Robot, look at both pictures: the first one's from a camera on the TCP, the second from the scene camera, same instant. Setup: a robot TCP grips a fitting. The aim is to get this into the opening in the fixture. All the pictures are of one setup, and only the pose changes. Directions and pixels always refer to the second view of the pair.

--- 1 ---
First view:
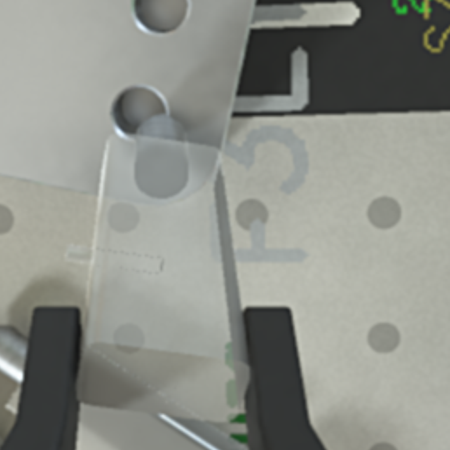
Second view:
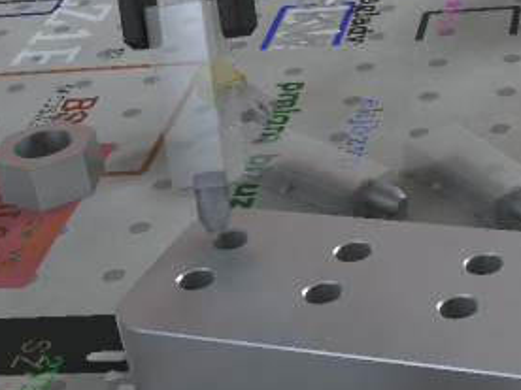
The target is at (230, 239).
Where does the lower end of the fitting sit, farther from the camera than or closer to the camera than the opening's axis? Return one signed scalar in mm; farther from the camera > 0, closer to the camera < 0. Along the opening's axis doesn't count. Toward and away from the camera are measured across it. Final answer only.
2.8

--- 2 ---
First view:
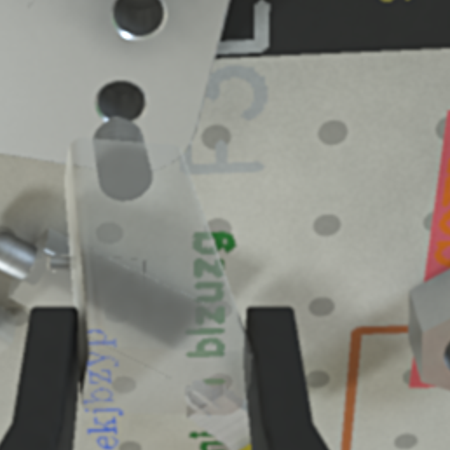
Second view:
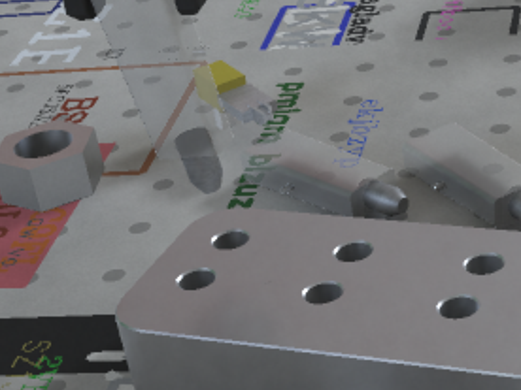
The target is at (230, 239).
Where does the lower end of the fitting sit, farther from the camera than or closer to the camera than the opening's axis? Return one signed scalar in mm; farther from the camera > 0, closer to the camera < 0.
-4.7

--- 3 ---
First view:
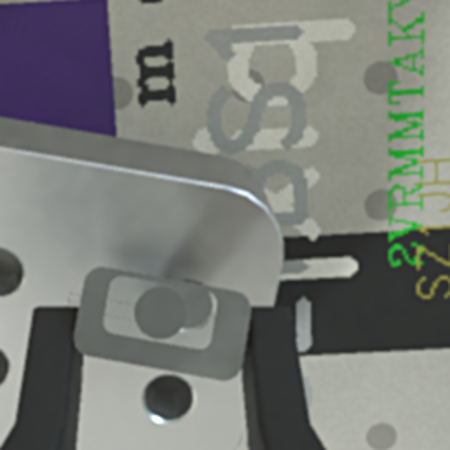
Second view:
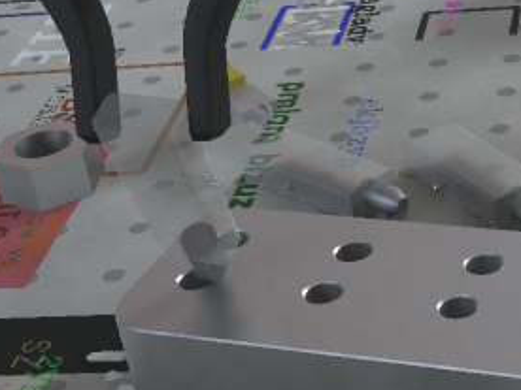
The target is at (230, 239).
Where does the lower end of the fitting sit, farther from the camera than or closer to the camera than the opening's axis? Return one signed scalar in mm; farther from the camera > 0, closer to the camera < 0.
-15.2
